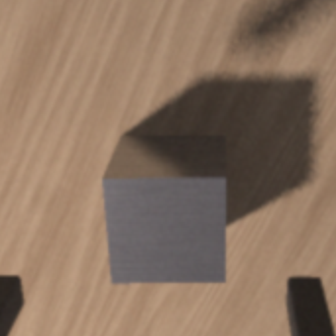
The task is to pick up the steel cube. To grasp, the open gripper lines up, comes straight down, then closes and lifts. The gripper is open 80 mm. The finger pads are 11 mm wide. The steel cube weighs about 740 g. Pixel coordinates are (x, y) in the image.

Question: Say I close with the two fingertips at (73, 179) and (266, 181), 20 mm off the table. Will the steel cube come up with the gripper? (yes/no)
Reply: yes
